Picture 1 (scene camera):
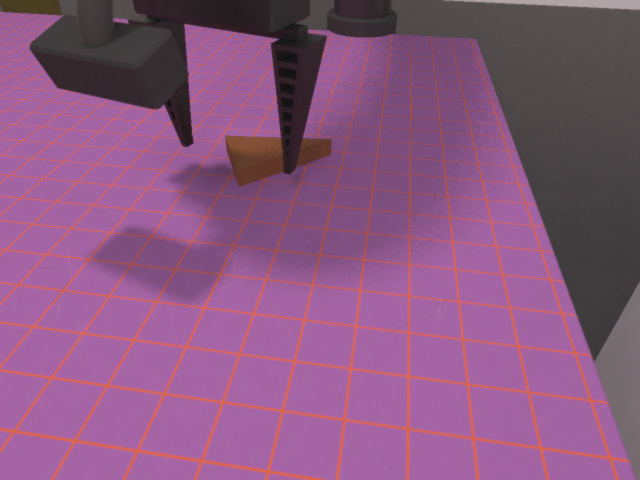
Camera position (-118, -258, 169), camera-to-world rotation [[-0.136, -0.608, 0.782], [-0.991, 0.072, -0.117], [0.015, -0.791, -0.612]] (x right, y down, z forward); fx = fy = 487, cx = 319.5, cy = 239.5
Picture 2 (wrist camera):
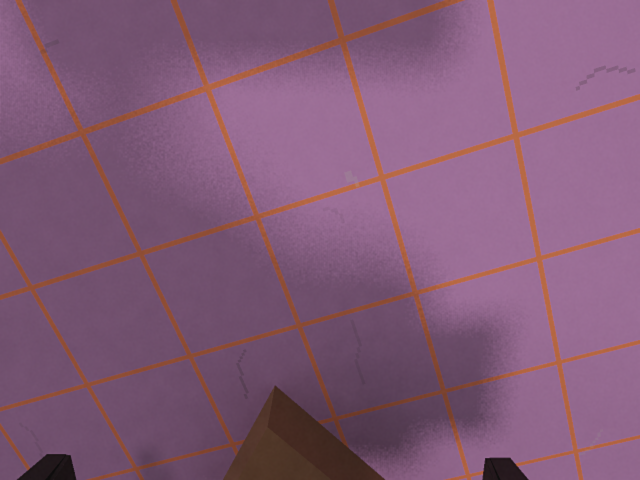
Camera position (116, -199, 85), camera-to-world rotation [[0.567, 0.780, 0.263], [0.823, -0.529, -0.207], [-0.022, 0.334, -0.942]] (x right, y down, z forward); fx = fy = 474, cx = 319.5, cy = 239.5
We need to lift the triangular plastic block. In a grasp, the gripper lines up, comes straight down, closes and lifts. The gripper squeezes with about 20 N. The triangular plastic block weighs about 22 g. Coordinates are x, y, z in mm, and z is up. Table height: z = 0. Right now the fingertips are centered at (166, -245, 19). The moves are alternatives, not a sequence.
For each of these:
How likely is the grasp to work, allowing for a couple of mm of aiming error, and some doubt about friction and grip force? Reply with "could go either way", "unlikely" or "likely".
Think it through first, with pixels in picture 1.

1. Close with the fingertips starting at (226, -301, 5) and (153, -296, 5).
Open fingertips: (311, 133) and (317, 182)
Their height above the table: 5 mm
Way in: clear.
The fingers overlap it by 8 mm from their tips.
Width at the pads: 11 mm
Once gripped, the pads press on it about 20° from head-on.
Weight: about 22 g
Center of mass: (266, 155), 35 mm horizontally from the middle of where it's gripped
The pads can hold that.
Answer: likely

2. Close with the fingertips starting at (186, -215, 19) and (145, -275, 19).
Open fingertips: (190, 145) and (286, 170)
Their height above the table: 19 mm
Way in: clear.
Between the pads: nothing. They close 7 mm short of it.
Answer: unlikely

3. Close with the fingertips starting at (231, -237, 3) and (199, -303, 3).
Open fingertips: (227, 136) and (318, 151)
Their height above the table: 3 mm
Way in: a finger hits the triangular plastic block at (317, 141).
Answer: unlikely
